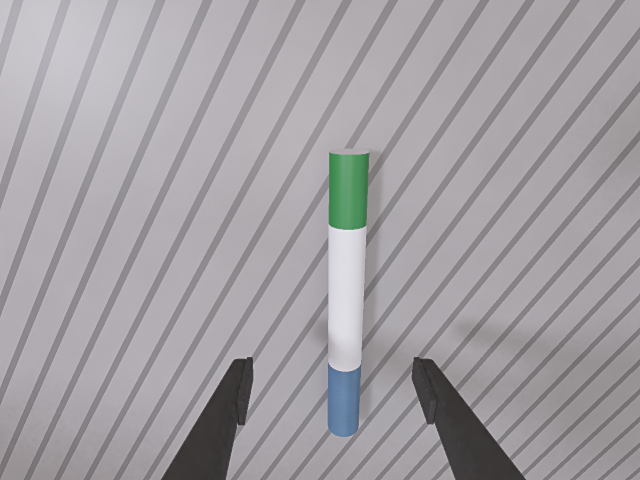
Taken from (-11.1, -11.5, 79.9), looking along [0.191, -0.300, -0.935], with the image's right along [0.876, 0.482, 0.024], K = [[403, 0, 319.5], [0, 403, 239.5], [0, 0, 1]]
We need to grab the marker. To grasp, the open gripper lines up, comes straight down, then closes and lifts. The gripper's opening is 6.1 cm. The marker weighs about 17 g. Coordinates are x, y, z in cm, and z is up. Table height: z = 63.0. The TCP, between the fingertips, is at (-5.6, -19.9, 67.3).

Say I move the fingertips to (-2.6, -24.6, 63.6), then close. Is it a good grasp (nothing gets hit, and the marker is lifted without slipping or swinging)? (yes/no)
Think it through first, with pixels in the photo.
Open fingertips: (275, 408) and (393, 408)
Their height above the table: 0.6 cm
Way in: clear.
The fingers overlap it by 1.1 cm from their tips.
Width at the pads: 1.5 cm
Once gripped, the pads press on it head-on.
Weight: about 17 g
Center of mass: (345, 307), 6.1 cm horizontally from the middle of where it's gripped
The pads can hold that.
Answer: yes

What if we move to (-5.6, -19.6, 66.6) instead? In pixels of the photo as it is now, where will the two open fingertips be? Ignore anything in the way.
(259, 350) and (412, 350)

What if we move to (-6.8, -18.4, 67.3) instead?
(239, 324) and (406, 324)

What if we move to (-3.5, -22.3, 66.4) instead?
(276, 412) and (417, 411)

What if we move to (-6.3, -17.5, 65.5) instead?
(269, 287) and (420, 287)

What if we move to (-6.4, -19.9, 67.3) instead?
(233, 358) and (393, 358)

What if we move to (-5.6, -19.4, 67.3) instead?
(259, 356) and (420, 356)

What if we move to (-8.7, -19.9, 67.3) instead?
(175, 334) and (341, 334)
